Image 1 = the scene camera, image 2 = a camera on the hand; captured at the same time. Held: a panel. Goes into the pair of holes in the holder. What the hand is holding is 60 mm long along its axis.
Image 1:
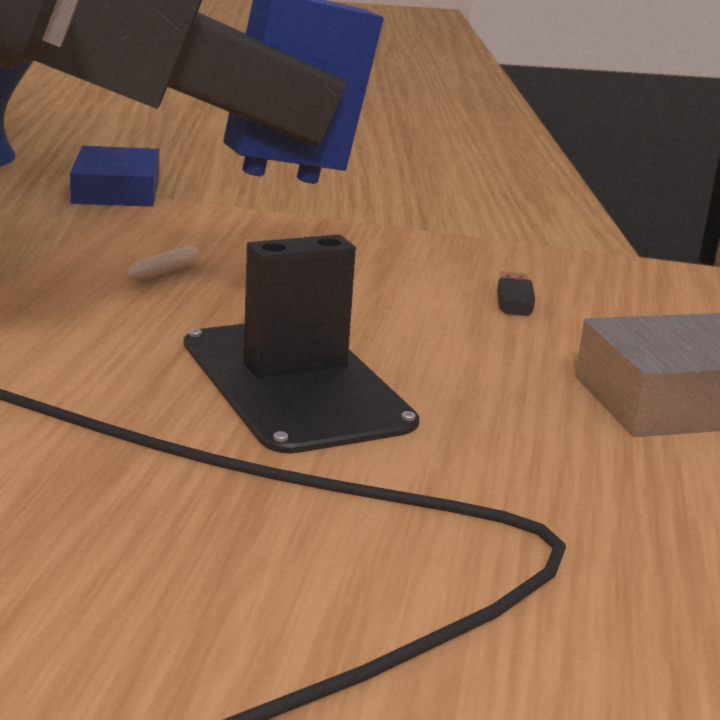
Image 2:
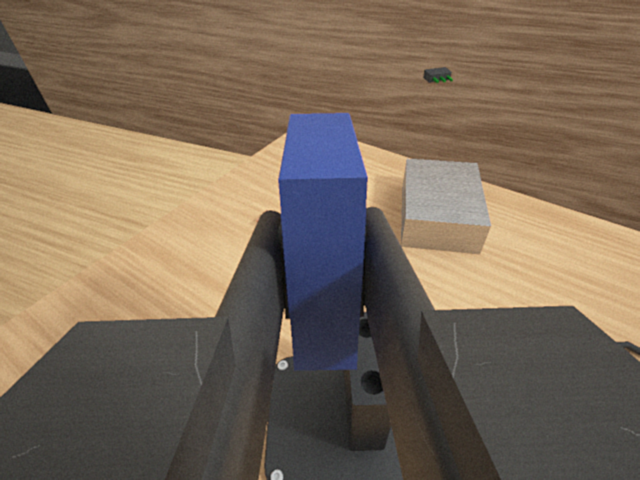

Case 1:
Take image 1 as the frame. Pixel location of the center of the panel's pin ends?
[280, 177]
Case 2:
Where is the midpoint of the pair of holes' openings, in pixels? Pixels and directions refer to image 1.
[301, 244]
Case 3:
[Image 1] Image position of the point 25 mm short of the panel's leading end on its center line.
[296, 105]
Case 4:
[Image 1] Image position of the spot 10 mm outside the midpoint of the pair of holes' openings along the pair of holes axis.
[303, 216]
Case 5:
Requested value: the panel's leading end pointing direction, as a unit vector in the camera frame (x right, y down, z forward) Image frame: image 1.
[-0.24, 0.91, 0.34]
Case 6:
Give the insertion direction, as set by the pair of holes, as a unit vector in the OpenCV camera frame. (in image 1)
[-0.07, 0.91, 0.41]
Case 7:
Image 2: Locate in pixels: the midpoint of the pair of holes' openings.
[369, 353]
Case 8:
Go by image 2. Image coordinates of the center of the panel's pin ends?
[323, 330]
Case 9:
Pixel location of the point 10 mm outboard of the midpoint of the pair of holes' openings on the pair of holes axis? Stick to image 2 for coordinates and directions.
[371, 338]
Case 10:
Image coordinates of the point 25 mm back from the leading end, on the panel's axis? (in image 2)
[322, 265]
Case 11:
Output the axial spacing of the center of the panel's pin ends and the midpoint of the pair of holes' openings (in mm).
20
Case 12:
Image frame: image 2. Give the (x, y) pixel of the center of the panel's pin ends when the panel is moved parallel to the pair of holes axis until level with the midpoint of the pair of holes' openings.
[325, 361]
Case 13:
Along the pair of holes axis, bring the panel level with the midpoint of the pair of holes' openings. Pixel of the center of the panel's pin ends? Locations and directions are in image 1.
[278, 231]
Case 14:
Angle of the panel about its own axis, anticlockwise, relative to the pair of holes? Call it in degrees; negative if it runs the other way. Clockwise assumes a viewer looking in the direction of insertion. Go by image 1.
0
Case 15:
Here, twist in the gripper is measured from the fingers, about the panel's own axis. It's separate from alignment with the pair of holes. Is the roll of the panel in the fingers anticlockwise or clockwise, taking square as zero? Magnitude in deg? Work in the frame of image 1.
0°
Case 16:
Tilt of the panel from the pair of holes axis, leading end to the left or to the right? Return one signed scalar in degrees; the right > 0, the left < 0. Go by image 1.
-10
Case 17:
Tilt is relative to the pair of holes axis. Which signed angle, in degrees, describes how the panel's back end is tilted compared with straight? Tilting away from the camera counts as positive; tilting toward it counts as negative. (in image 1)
+4°
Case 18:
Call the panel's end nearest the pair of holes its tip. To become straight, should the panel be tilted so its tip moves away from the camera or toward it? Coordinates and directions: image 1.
It should be tilted so its tip moves away from the camera.
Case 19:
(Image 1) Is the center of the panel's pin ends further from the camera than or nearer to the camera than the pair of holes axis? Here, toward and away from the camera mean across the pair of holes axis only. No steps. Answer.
Further
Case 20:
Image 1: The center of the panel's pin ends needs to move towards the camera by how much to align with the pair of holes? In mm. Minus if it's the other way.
13
